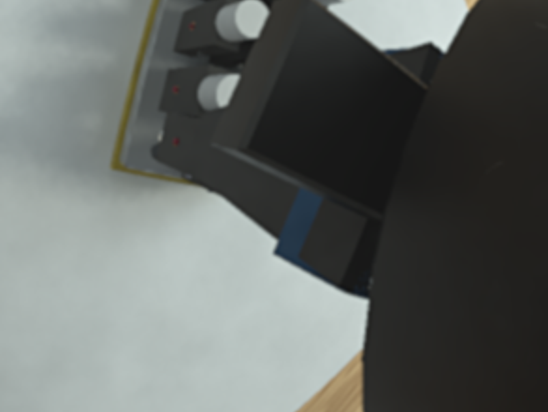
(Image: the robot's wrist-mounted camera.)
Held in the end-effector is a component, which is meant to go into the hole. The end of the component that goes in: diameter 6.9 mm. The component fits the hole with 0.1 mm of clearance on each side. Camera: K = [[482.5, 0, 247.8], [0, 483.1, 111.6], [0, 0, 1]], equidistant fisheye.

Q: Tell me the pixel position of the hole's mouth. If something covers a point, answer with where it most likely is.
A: (158, 151)
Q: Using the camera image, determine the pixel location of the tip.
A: (166, 137)
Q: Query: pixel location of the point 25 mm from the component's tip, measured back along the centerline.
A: (190, 144)
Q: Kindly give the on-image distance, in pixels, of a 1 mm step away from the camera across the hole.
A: 2.1
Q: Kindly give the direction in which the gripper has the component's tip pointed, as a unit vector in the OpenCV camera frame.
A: [-0.49, -0.05, 0.87]
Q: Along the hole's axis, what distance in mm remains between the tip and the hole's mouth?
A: 18.4 mm
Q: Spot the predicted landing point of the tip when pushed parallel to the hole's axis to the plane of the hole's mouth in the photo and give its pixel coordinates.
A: (153, 133)
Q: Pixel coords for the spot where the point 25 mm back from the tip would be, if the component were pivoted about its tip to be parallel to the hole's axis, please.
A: (189, 144)
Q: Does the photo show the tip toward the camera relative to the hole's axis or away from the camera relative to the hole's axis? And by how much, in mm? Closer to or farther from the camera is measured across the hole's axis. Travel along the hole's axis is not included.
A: Toward, 5.3 mm
